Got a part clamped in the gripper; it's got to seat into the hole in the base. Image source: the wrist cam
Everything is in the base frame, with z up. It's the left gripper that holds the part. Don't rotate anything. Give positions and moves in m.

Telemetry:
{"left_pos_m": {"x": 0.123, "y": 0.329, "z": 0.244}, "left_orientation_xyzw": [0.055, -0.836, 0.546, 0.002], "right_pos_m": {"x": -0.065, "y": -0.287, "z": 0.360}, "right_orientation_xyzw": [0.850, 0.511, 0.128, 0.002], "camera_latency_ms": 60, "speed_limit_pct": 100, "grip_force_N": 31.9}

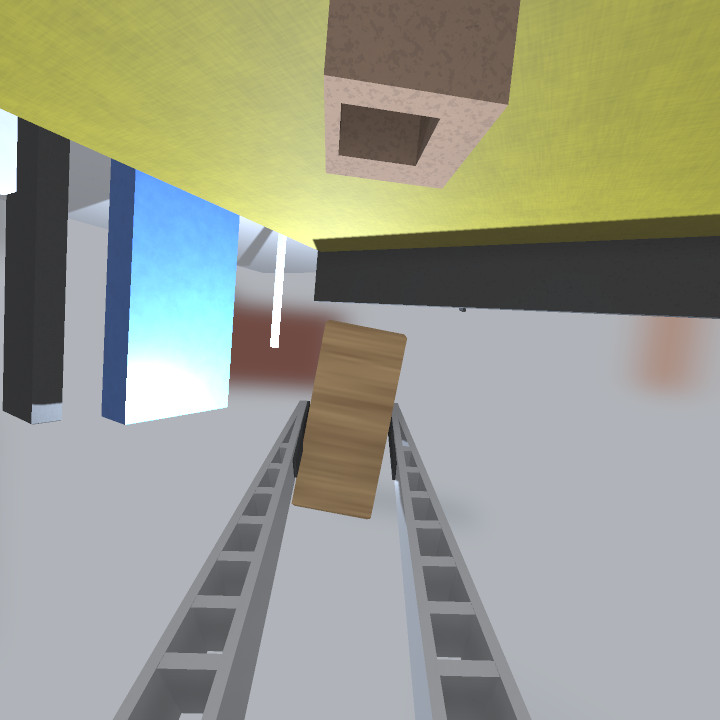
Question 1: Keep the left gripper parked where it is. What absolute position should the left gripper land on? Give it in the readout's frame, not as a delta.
{"x": 0.123, "y": 0.329, "z": 0.244}
